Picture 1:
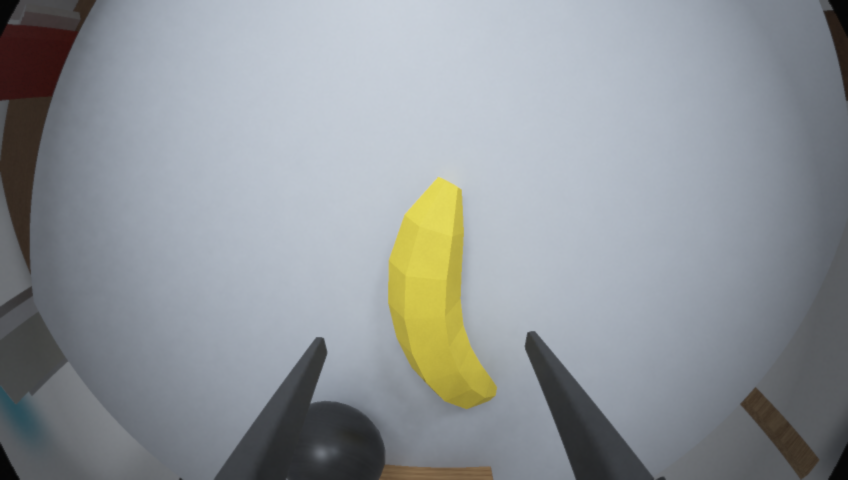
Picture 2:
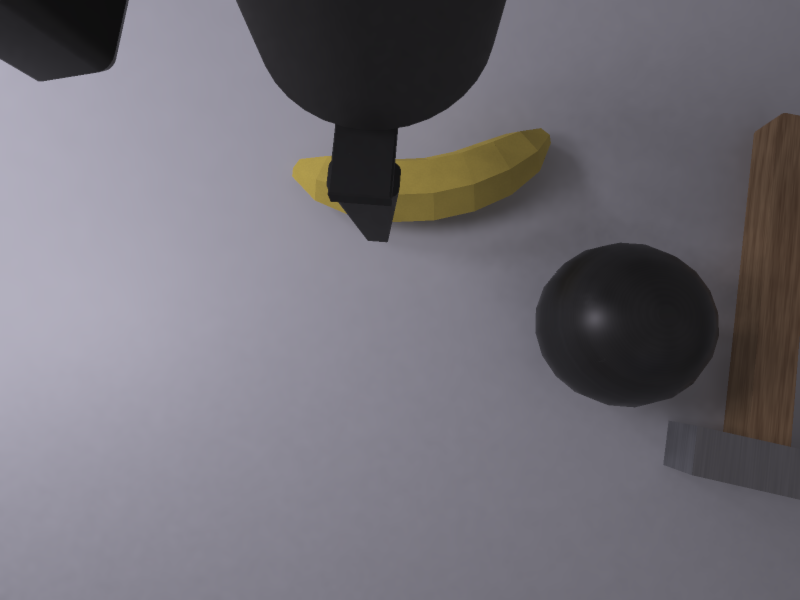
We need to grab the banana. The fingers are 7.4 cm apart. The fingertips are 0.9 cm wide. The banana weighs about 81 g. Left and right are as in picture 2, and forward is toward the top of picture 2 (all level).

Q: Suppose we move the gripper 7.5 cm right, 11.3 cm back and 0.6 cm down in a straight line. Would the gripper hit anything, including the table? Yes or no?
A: Yes
